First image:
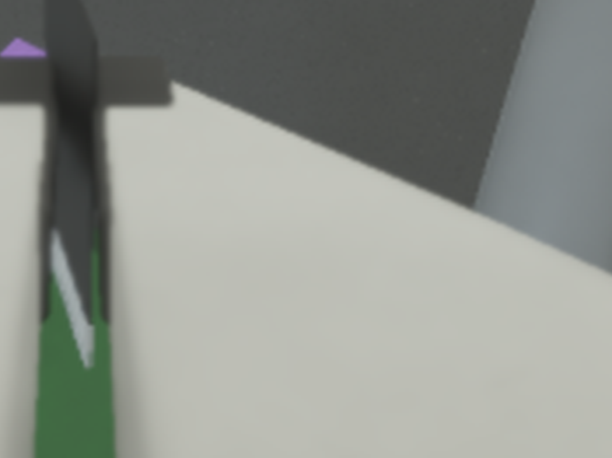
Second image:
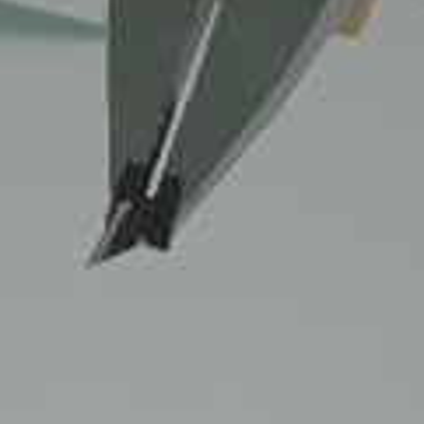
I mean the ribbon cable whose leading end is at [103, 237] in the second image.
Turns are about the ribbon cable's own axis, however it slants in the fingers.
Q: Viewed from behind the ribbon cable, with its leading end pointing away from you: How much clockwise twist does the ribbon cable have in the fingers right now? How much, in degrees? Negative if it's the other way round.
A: -16
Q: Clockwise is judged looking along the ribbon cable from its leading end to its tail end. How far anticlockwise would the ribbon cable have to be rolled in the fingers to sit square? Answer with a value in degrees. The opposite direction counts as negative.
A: 16
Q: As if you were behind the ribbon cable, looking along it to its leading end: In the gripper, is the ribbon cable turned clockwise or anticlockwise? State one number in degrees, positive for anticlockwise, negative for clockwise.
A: 16
